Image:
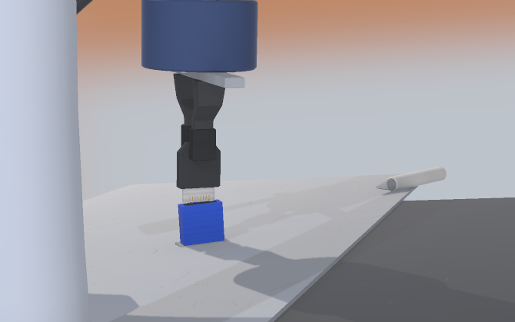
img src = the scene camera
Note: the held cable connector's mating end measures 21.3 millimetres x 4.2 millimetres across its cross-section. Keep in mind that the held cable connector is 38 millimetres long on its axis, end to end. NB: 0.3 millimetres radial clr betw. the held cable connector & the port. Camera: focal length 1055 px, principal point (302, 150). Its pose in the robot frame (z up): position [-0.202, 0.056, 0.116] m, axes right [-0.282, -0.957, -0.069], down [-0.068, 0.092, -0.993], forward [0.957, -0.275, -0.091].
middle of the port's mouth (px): (200, 203)
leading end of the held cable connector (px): (198, 201)
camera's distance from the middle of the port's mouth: 67.7 cm
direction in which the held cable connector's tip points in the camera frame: [-0.03, 0.99, 0.16]
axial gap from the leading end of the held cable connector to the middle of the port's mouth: 0.8 mm
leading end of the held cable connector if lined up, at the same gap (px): (200, 201)
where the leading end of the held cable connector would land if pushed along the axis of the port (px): (198, 202)
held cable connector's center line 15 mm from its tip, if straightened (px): (196, 178)
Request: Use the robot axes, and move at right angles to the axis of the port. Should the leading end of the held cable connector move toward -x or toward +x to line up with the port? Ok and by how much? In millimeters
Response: Can't tell exactly from this view: probably between 9.0 mm -x and 1.0 mm +x. A closer look or another angle would help.
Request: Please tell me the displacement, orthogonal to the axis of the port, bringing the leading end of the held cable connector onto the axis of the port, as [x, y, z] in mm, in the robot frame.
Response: [-1.9, -0.8, -0.1]
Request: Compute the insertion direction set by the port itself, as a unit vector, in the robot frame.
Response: [0.07, 0.01, -1.00]
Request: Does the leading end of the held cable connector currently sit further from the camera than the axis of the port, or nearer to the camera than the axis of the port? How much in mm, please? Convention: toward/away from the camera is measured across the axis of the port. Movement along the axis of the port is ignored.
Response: Unclear from this view: somewhere between 1.0 mm nearer and 12.0 mm further. I'd look again from closer, or from another side.
